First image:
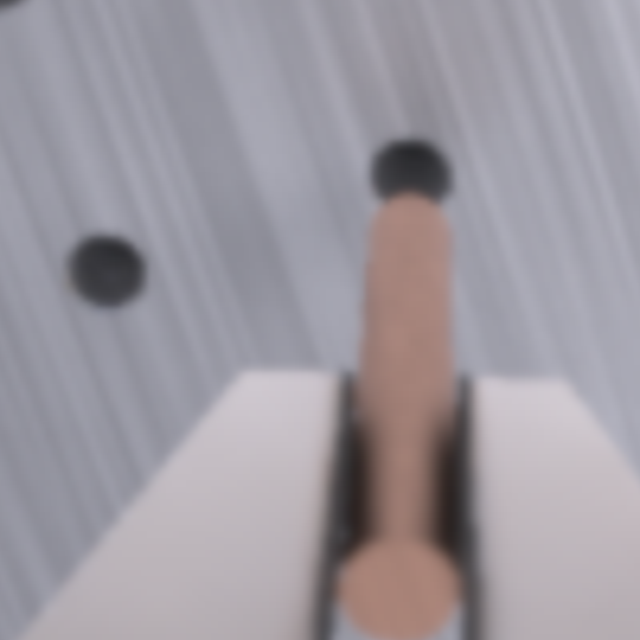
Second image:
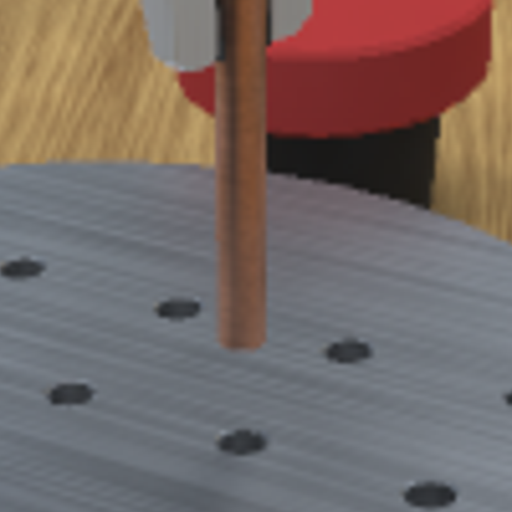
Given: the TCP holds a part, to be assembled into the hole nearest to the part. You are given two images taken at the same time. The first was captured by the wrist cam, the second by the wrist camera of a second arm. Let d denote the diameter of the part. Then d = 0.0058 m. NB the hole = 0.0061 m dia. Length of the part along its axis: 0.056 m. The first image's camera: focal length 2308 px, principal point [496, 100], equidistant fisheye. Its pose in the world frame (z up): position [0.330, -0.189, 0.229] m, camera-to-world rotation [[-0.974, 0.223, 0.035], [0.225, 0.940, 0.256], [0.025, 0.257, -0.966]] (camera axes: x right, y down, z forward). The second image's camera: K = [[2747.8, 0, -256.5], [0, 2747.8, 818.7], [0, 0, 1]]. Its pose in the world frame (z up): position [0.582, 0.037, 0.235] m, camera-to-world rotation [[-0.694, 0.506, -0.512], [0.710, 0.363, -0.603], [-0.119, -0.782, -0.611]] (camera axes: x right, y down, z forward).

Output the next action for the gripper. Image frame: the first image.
It's lined up and straight, so push it straight in.
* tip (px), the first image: [409, 234]
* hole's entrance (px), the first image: [410, 178]
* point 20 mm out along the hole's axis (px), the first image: [407, 262]
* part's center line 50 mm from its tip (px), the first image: [400, 540]
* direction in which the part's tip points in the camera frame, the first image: [-0.03, -0.26, 0.97]
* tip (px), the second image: [242, 339]
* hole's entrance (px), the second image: [242, 440]
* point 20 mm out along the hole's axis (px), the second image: [241, 293]
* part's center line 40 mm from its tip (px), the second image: [240, 17]
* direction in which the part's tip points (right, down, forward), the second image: [0.12, 0.78, 0.61]
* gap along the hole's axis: 13.8 mm
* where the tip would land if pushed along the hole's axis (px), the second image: [243, 440]
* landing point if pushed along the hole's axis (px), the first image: [411, 178]
